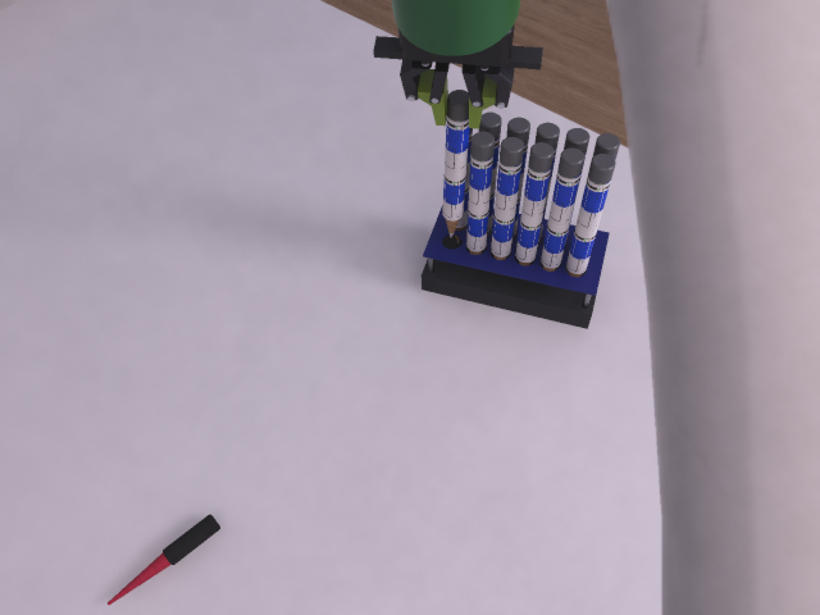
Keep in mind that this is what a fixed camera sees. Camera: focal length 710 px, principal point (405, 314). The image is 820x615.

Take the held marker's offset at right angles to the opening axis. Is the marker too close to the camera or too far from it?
Too close
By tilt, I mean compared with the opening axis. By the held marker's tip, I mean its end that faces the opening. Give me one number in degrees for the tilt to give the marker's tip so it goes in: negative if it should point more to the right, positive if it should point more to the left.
-2°
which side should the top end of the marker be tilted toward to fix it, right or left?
left
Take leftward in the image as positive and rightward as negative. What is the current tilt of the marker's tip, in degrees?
2°
